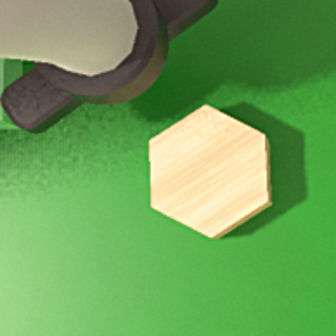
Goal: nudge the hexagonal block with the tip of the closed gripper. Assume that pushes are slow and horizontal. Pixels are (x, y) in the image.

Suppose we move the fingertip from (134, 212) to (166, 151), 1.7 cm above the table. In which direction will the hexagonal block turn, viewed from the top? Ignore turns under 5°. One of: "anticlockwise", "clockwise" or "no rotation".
clockwise

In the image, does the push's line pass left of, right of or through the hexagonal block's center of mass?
Left of it

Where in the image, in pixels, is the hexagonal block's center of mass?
(211, 173)

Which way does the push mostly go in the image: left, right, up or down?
up
